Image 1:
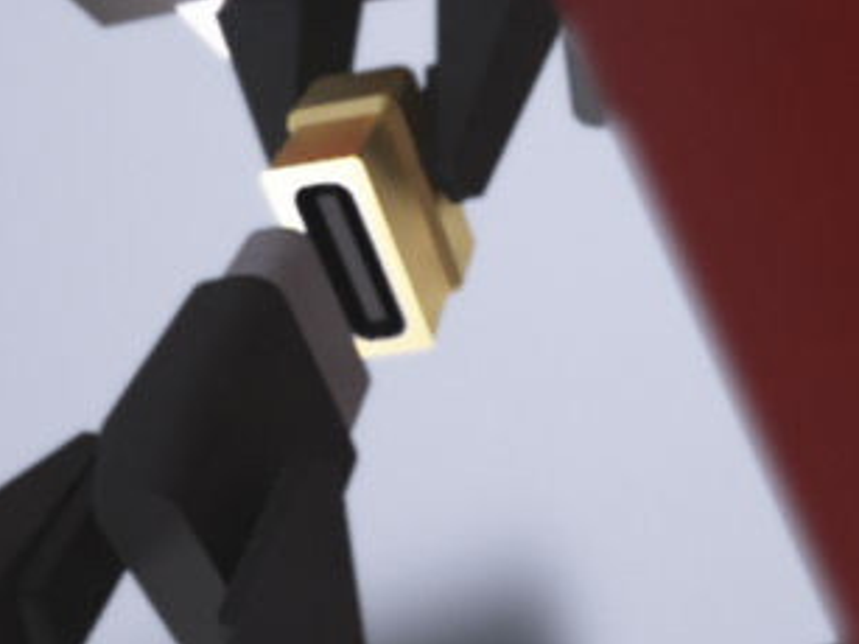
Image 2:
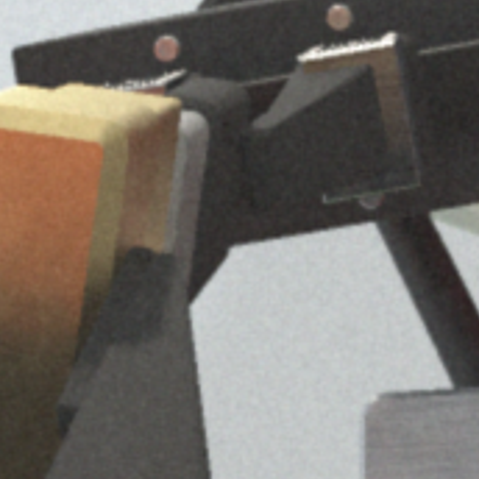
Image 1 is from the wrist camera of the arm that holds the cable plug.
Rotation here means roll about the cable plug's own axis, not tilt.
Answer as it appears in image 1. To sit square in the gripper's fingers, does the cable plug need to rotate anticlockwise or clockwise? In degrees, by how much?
Clockwise, 18°
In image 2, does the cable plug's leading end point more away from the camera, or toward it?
Toward
